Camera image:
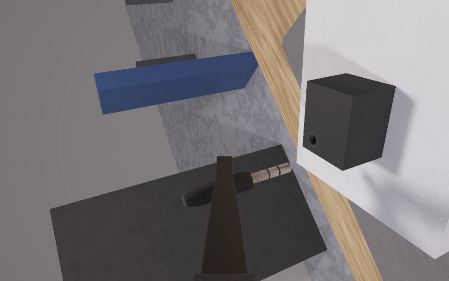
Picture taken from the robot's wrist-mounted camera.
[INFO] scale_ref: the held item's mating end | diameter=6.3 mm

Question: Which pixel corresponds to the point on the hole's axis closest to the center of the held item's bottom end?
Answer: (292, 145)
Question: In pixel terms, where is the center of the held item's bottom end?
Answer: (289, 166)
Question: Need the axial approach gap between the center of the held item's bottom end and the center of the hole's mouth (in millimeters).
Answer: 16 mm
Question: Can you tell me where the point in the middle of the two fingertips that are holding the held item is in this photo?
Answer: (224, 180)
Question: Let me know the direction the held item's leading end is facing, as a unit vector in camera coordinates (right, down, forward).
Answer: [0.91, -0.23, 0.34]
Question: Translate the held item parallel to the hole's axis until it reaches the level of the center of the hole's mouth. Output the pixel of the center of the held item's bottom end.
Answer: (309, 160)
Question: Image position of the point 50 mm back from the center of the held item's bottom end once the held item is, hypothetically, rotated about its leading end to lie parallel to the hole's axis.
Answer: (219, 189)
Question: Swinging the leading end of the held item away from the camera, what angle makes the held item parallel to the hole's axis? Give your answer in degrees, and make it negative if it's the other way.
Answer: +1
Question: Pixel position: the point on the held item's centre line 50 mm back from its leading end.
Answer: (218, 189)
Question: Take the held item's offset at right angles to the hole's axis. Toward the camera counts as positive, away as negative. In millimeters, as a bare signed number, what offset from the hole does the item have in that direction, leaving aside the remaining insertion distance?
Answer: -10
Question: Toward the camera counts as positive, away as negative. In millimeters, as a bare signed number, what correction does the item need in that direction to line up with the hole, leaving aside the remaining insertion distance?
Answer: 10
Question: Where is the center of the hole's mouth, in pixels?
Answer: (312, 139)
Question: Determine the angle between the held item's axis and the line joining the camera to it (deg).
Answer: 60 degrees
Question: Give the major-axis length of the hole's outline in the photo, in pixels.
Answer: 11 px
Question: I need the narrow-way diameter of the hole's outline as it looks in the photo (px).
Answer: 7 px
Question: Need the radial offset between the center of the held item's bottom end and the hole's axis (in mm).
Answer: 16 mm
